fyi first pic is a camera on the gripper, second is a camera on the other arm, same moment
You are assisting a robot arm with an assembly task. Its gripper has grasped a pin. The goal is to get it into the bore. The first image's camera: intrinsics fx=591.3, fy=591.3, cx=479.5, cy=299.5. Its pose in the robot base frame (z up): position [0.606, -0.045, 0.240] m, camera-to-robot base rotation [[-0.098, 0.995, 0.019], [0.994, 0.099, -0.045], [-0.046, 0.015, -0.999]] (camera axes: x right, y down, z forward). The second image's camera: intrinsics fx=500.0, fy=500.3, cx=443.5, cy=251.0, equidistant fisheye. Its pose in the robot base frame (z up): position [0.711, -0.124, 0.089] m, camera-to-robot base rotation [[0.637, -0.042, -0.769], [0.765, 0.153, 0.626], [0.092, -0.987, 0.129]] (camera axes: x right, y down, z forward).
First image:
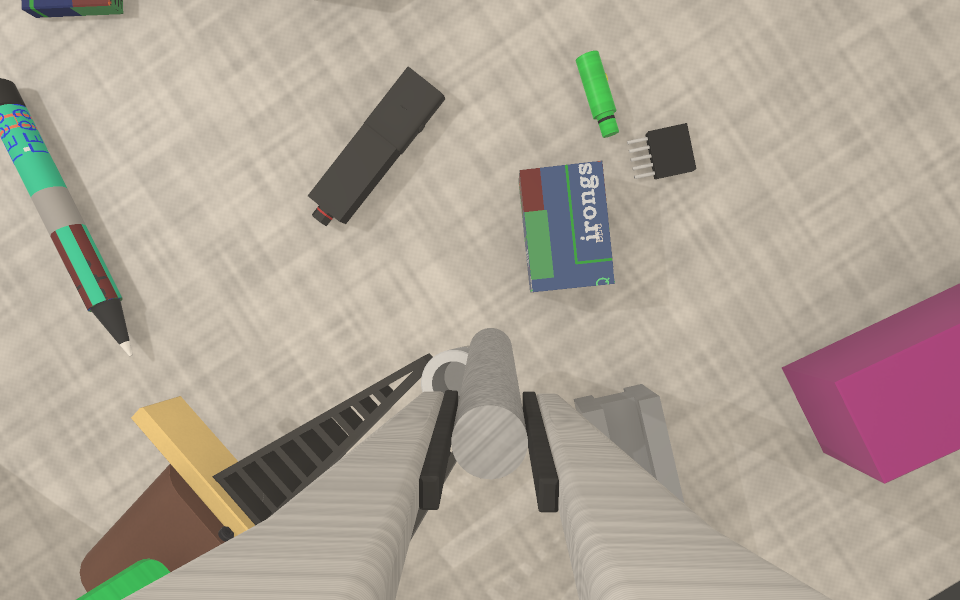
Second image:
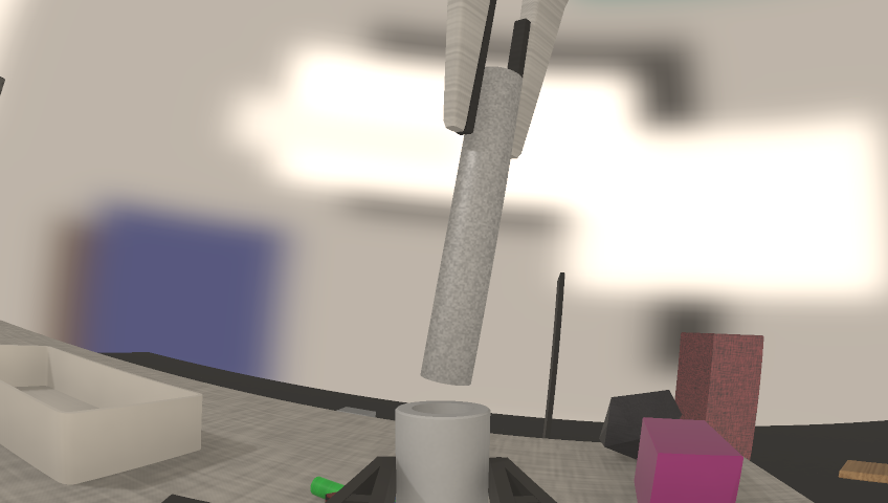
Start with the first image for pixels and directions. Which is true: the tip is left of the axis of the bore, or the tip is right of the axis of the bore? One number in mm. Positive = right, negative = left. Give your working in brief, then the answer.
Tip at (490, 348), bore at (453, 383)
Gap along the axis ≈ 4.1 mm
Pushed straight in, it lands at (492, 348)
Its miss has a component of 38.6 px right
Scale that way ≈ 3.44 px/mm
Offset = 38.6 / 3.44 = 11.2 mm
=> 11.2

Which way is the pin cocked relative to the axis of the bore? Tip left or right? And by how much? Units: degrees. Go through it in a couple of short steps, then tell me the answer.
Tip at (490, 348)
50 mm back along its center line: (490, 398)
If it were straight, that would be at (468, 358)
The difference has a component of 20.9 px right
At about 5.05 px/mm, that's 20.9 / 5.05 = 4.1 mm
Its back end leans asin(4.1 / 50) = 5° that way, so its tip points left
=> left, 5 deg

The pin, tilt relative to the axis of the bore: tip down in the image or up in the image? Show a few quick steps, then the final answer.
Tip at (490, 348)
50 mm back along its center line: (490, 398)
If it were straight, that would be at (468, 358)
The difference has a component of 40.5 px down in the image
At about 5.1 px/mm, that's 40.5 / 5.1 = 7.9 mm
Its back end leans asin(7.9 / 50) = 9° that way, so its tip points up in the image
=> up

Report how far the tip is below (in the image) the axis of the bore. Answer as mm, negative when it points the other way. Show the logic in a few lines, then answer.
Tip at (490, 348), bore at (453, 383)
Gap along the axis ≈ 4.1 mm
Pushed straight in, it lands at (492, 348)
Its miss has a component of 35.2 px up in the image
Scale that way ≈ 3.48 px/mm
Offset = 35.2 / 3.48 = 10.1 mm
=> -10.1
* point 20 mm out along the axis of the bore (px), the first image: (441, 390)
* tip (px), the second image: (445, 379)
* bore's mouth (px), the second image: (442, 408)
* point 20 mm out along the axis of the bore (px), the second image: (443, 310)
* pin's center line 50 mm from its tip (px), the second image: (483, 169)
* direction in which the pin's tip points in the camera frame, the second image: [-0.18, 0.98, -0.08]
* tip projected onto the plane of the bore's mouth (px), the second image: (445, 396)

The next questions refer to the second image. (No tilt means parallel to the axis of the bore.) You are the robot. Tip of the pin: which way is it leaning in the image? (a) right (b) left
b

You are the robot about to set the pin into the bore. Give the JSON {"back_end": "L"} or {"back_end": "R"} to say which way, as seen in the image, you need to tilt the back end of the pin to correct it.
{"back_end": "L"}
